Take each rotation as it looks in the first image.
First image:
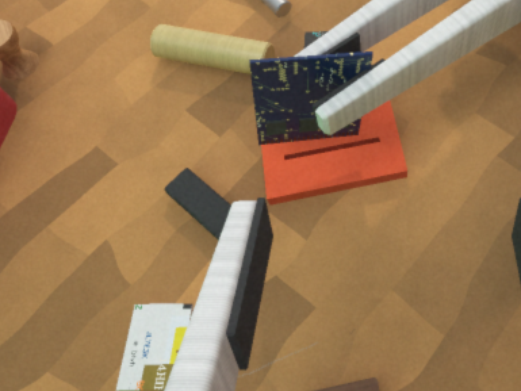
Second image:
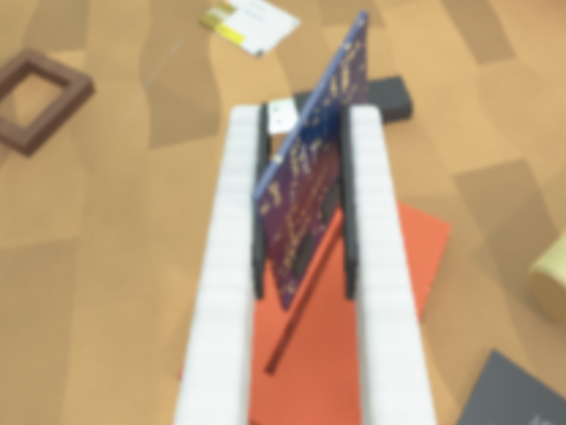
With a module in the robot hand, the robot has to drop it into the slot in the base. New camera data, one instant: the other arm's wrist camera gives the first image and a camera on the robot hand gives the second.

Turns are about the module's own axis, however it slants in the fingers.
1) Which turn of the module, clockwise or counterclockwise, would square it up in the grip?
counterclockwise
